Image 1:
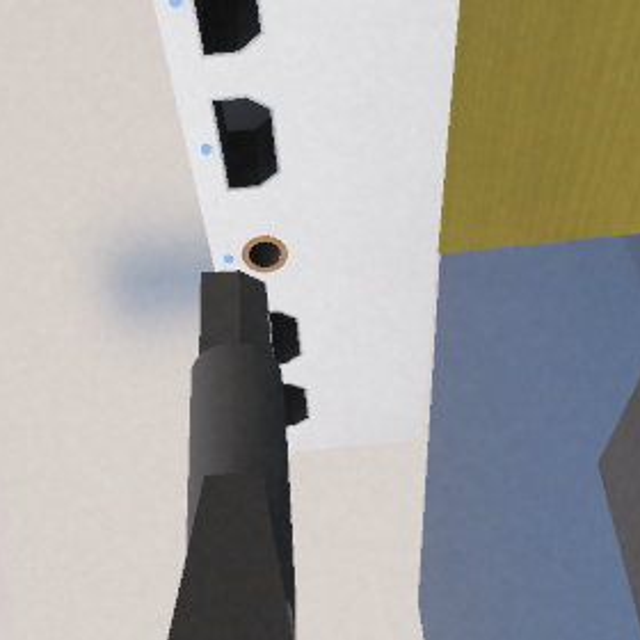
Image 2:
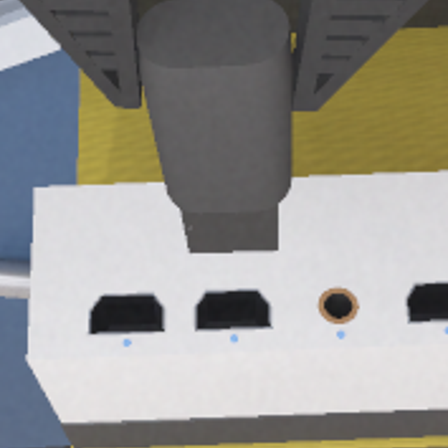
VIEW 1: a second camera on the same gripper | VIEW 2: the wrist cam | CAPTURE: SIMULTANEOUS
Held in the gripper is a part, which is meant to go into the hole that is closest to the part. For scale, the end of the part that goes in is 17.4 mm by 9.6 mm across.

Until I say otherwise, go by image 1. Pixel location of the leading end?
(239,314)

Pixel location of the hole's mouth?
(247,144)

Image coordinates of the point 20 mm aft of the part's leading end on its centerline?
(240,409)

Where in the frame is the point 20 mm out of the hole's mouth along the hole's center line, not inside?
(251,219)

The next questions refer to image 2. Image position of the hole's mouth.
(232,309)

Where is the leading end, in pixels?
(233,231)

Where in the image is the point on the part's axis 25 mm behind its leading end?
(225,158)

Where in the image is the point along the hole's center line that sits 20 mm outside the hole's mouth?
(233,271)

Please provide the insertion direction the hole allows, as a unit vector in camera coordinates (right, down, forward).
[0.02, 0.37, 0.93]

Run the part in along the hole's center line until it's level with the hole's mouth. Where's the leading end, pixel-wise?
(232,320)

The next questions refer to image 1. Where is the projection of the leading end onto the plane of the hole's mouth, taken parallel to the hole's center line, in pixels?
(232,144)

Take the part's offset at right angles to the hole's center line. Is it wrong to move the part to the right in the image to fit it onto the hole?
No

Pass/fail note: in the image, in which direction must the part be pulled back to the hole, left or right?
Right

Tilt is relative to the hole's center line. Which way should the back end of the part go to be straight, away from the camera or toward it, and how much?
Away from the camera, 4 degrees.

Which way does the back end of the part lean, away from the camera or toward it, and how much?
Toward the camera, 4 degrees.

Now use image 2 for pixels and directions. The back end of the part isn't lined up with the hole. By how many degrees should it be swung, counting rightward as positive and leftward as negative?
+4°

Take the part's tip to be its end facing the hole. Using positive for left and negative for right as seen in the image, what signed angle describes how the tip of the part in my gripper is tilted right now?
-4°
